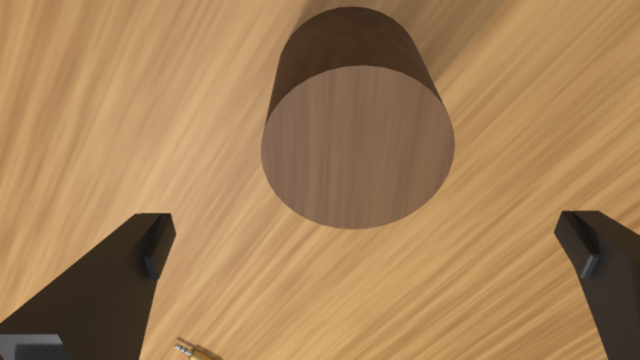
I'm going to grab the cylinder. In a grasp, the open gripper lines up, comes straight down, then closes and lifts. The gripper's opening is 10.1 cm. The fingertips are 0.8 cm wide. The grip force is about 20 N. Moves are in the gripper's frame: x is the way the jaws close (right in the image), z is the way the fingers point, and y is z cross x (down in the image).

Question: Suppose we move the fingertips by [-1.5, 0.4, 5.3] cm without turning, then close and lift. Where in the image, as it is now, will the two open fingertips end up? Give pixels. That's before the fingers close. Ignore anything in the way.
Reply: [173, 135] and [451, 133]

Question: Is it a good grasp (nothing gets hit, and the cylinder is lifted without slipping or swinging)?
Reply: Yes.
